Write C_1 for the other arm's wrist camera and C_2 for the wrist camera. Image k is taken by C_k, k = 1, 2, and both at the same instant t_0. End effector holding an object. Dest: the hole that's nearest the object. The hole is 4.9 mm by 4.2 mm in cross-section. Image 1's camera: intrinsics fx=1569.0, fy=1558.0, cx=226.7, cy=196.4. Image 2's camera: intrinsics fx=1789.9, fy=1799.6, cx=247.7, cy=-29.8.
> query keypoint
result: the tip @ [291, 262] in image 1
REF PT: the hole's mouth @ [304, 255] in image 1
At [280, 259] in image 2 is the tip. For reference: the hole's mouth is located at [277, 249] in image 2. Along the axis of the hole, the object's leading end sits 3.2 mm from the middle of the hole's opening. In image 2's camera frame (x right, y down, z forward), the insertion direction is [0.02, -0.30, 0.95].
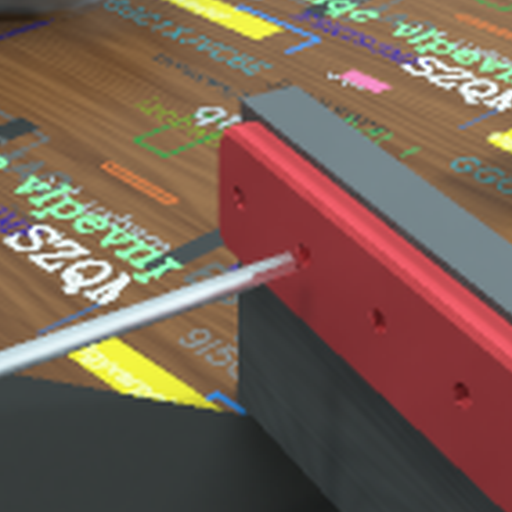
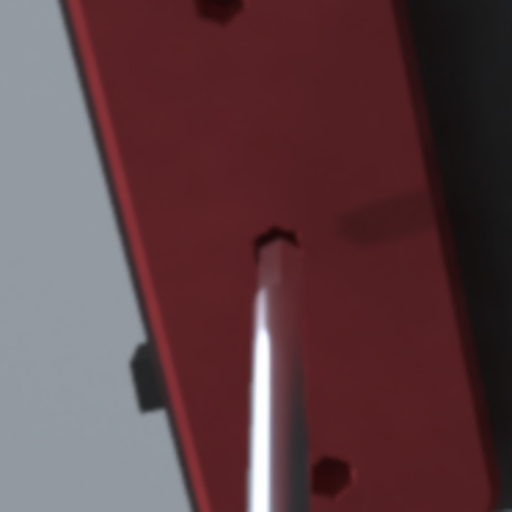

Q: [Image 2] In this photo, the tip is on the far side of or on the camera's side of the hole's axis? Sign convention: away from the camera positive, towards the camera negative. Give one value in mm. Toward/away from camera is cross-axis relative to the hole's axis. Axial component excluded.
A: -0.5
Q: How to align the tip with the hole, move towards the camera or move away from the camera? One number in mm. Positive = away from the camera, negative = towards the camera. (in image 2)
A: 0.5
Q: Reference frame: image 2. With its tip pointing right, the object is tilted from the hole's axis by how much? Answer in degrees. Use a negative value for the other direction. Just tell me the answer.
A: 0
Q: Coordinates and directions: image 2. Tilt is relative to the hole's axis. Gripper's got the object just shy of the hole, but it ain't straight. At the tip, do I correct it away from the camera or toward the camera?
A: Toward
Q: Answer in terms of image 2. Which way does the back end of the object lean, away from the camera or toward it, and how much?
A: Toward the camera, 3 degrees.
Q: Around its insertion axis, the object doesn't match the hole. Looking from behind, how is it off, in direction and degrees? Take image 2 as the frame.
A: Clockwise by 12°
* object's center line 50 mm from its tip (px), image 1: [58, 344]
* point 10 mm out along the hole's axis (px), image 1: [260, 269]
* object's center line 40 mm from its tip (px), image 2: [280, 488]
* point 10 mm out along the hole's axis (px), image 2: [277, 299]
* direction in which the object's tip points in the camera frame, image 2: [0.02, -0.25, 0.97]
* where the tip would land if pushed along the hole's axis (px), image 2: [280, 244]
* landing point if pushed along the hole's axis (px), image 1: [305, 258]
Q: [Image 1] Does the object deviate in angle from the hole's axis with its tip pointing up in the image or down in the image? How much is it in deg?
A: up, 2°
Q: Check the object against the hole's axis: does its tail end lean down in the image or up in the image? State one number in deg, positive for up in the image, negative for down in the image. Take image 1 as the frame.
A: -2
